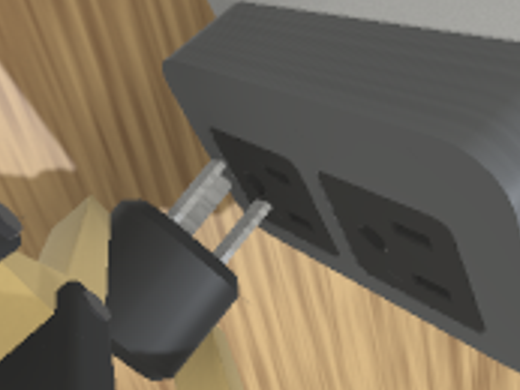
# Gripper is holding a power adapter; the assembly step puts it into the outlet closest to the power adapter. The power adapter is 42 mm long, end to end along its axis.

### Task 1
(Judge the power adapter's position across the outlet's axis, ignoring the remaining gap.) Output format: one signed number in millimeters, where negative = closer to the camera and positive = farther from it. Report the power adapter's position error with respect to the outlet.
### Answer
3.0

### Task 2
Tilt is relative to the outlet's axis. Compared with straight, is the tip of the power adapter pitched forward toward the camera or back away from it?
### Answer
The tip is pitched forward toward the camera.

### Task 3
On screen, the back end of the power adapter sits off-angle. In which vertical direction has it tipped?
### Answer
Down

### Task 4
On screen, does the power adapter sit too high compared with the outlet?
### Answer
Yes

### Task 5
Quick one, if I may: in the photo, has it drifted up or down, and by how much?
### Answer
Up, 6.9 mm

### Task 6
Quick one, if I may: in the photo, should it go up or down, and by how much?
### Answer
Down, 6.9 mm
